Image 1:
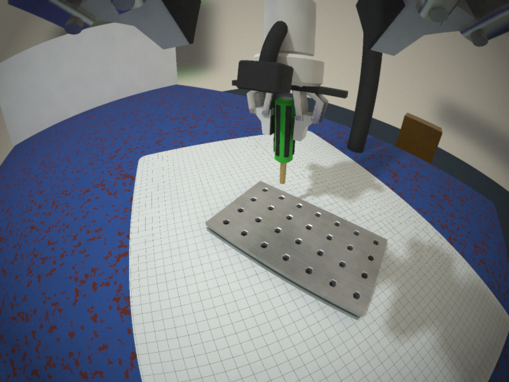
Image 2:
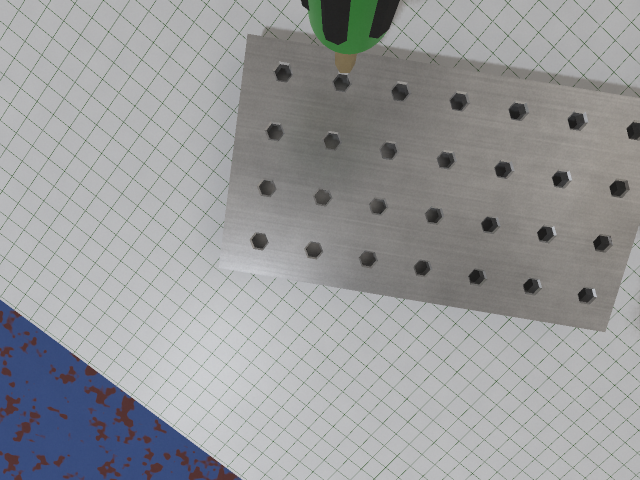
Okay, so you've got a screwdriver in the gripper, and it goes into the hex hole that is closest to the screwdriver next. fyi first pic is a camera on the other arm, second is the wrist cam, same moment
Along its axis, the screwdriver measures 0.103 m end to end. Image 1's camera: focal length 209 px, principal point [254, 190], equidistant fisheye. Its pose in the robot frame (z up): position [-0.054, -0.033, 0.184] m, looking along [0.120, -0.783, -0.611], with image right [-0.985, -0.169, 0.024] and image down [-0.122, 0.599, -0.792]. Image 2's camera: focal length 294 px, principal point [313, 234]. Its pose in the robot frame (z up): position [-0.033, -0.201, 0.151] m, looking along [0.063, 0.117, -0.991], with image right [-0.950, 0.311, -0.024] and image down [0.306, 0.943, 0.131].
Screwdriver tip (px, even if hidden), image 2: [345, 64]
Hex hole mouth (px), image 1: [281, 197]

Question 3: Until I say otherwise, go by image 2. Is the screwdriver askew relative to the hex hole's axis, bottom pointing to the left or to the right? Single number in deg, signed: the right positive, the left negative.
1.8

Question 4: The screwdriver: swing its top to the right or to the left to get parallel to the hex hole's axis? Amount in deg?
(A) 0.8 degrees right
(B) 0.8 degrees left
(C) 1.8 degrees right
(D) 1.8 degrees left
C
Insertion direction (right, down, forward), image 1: [-0.02, 0.79, 0.61]

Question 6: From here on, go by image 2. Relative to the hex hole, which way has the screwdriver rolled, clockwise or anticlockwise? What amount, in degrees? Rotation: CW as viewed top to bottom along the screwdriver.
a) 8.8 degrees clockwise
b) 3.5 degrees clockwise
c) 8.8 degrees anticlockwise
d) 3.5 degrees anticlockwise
c
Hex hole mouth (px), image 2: [341, 81]
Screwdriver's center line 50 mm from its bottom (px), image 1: [284, 145]

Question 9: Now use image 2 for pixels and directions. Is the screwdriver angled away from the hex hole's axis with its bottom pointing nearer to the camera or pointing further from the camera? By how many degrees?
Further, 3.2 degrees

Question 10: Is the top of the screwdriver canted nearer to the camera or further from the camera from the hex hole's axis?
Nearer
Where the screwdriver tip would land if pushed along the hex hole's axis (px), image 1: [280, 198]

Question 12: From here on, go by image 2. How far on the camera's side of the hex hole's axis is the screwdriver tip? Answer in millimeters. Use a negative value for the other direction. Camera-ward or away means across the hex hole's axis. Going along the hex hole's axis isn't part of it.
3

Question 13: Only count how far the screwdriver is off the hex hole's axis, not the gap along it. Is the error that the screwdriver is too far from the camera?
No
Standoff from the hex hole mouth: 25 mm
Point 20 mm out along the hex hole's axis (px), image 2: [345, 61]
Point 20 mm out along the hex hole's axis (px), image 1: [283, 185]
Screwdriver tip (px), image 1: [282, 182]
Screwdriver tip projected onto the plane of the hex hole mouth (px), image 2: [340, 89]
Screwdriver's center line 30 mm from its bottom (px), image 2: [349, 18]
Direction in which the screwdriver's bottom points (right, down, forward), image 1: [0.04, 0.78, 0.63]
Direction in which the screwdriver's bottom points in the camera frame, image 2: [0.06, -0.18, 0.98]

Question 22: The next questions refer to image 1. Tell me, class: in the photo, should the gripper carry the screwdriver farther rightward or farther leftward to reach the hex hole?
It should carry it farther rightward.

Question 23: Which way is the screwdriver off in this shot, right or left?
It's off to the left.
